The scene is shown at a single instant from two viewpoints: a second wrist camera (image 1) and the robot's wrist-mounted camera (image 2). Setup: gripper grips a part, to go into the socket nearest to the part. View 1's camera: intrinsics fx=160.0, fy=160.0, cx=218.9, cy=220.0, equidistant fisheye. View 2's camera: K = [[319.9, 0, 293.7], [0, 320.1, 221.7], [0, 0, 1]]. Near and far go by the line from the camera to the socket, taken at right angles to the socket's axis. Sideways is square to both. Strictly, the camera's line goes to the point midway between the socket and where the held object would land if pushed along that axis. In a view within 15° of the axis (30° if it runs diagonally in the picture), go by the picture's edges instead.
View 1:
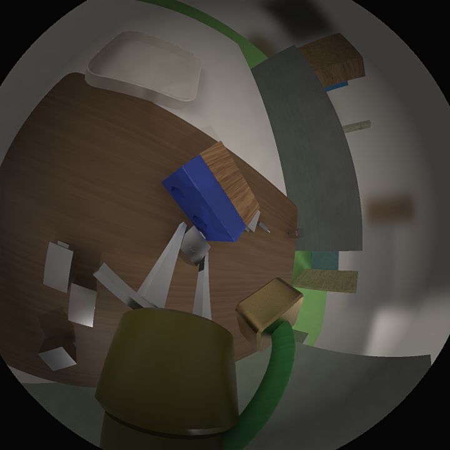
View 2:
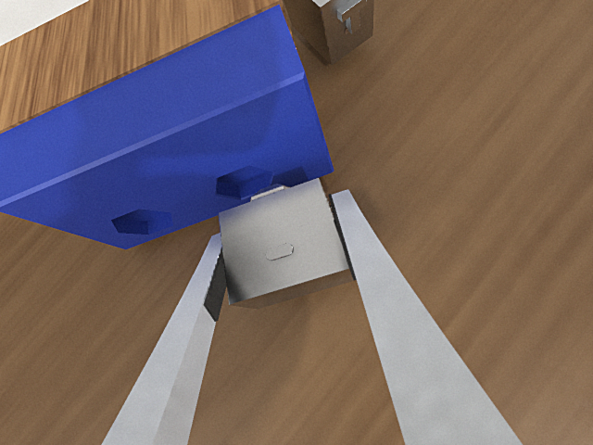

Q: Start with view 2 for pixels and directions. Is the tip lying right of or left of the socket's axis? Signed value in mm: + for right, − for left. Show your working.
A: Tip at [273, 192], socket at [244, 184]
Gap along the axis ≈ 7.7 mm
Pushed straight in, it lands at [268, 174]
Its miss has a component of 25.5 px right
Scale that way ≈ 2.66 px/mm
Offset = 25.5 / 2.66 = 9.6 mm
Final answer: 9.6

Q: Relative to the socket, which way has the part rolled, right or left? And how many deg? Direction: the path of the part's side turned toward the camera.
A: 0 deg

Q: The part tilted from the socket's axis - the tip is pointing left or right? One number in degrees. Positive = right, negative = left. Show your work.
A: Tip at [273, 192]
30 mm back along its center line: [293, 270]
If it were straight, that would be at [295, 270]
The difference has a component of 1.9 px left
At about 3.02 px/mm, that's 1.9 / 3.02 = 0.6 mm
Its tail end leans asin(0.6 / 30) = 1° that way, so its tip points right
Final answer: 1

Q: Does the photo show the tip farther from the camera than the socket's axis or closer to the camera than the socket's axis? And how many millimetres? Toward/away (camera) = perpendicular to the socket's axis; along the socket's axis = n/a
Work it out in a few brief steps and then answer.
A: View 2: tip at [273, 192], socket at [244, 184]
View 1: tip at [200, 232], socket at [199, 222]
Let g be the gap along the axis, d the offset away from view 2's camera, and s the offset to the right in view 2
s ≈ 9.6 mm
In view 2 it looks 5.1 mm out along the axis: 0.87 g + 0.5 d - 0.02 s = 5.1
In view 1 it looks 9.4 mm across the axis (right is positive): -0.58 d + 0.81 s = 9.4
Solving: g = 7.7 mm, d = -2.8 mm
Final answer: 2.8 mm closer
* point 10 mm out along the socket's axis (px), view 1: [194, 228]
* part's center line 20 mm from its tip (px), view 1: [190, 244]
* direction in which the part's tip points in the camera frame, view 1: [0.55, -0.64, 0.54]
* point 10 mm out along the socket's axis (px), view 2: [250, 207]
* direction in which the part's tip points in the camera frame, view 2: [-0.24, -0.90, 0.36]
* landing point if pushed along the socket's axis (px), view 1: [204, 228]

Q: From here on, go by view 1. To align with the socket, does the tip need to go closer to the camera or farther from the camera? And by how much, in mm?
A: 3.6 mm closer

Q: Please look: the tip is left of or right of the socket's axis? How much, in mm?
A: 9.3 mm right

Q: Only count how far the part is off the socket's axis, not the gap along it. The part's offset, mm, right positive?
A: 9.3 mm
